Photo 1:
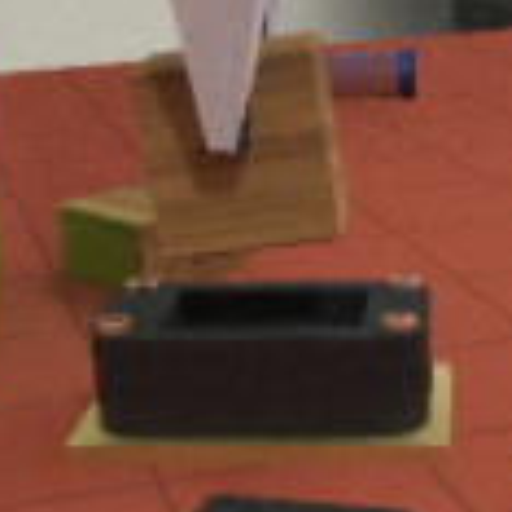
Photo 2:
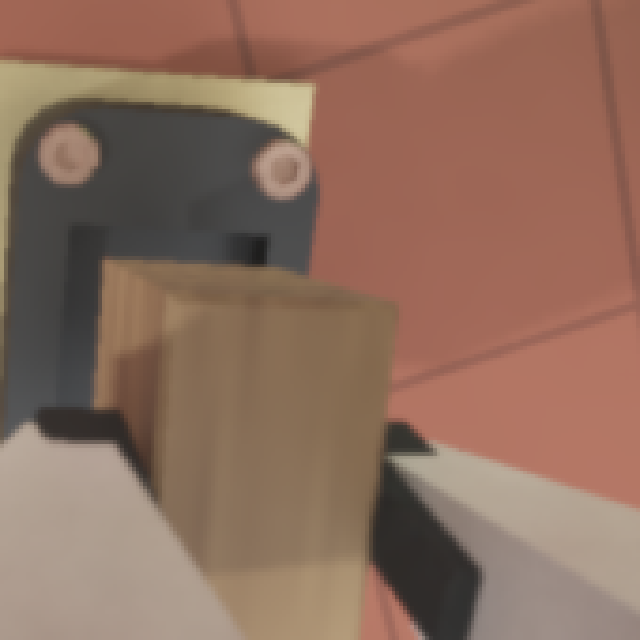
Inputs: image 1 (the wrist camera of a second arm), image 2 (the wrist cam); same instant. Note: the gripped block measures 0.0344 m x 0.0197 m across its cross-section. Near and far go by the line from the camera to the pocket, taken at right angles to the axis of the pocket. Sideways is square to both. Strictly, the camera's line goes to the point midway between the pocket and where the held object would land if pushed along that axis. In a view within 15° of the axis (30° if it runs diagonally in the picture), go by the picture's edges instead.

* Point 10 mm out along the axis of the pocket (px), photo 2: [169, 410]
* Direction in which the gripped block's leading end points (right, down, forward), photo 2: [-0.12, -0.21, 0.97]
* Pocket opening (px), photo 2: [154, 385]
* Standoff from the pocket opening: 0.0144 m
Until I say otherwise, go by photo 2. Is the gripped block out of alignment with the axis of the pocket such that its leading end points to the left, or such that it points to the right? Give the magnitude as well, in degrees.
4° left
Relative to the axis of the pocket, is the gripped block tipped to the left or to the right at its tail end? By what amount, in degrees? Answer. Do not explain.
4° right
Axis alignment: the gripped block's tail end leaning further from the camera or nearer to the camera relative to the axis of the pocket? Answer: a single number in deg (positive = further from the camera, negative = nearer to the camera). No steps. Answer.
-5
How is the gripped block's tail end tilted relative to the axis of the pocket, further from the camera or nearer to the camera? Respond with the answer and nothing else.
Nearer
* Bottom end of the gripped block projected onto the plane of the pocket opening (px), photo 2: [156, 377]
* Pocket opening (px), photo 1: [267, 307]
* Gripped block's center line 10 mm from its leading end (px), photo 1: [249, 187]
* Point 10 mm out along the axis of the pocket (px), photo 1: [264, 259]
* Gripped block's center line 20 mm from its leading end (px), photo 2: [220, 455]
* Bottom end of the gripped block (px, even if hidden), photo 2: [178, 413]
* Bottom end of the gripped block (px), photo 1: [258, 237]
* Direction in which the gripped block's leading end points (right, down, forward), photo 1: [0.15, 0.94, 0.31]
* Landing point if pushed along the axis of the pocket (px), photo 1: [262, 307]
